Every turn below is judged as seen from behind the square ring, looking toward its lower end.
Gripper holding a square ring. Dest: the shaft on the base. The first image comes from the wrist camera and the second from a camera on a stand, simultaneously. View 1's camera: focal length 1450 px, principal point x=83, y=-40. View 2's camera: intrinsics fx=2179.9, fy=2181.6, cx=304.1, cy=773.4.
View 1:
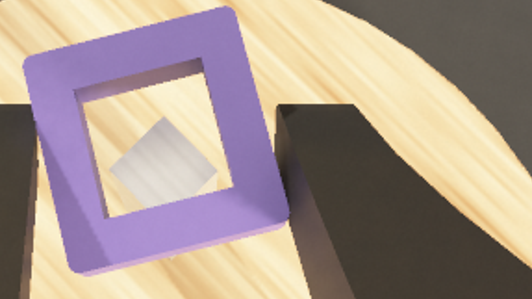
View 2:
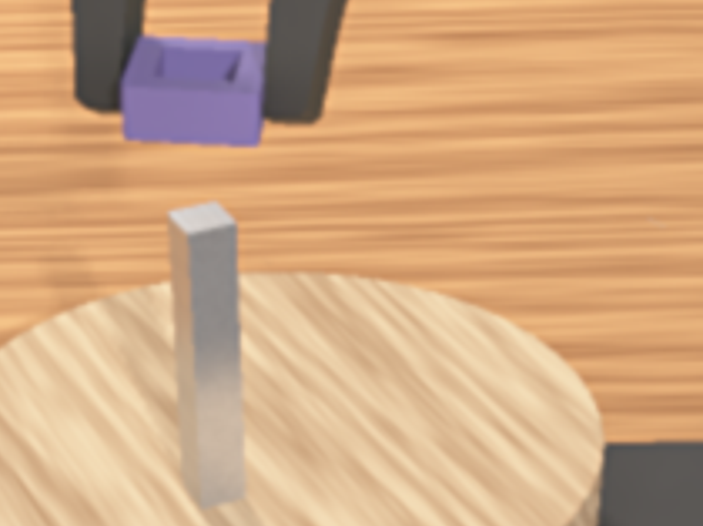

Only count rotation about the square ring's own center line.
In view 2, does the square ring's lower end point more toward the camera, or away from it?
away
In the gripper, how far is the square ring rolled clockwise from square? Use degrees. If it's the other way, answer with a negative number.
-13
